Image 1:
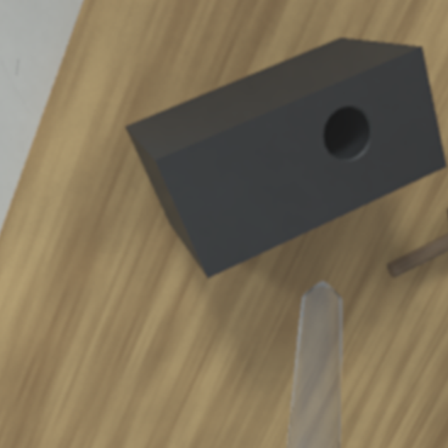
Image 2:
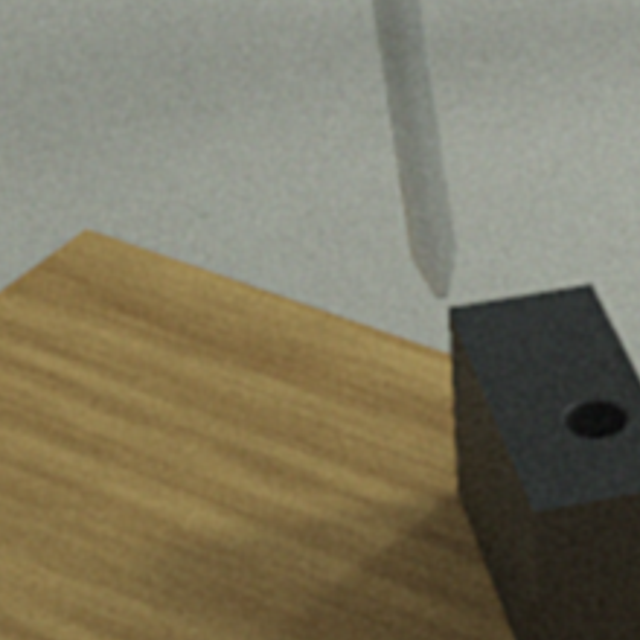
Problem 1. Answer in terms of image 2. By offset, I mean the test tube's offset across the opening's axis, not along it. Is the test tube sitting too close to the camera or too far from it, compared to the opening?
Too far
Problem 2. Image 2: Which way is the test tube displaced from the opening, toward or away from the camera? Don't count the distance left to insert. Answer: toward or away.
away
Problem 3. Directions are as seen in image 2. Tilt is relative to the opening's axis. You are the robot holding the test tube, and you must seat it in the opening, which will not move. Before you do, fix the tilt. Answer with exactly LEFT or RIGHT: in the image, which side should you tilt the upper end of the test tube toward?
RIGHT
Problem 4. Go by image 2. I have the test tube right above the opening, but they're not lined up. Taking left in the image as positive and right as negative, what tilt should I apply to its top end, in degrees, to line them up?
-6°
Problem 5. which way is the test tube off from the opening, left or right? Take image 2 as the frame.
left
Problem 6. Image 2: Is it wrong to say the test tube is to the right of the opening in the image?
Yes
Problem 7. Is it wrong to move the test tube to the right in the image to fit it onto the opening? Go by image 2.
No
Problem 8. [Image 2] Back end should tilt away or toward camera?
toward
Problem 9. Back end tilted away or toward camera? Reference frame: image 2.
away
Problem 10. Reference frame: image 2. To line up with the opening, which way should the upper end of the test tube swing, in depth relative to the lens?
Toward the lens
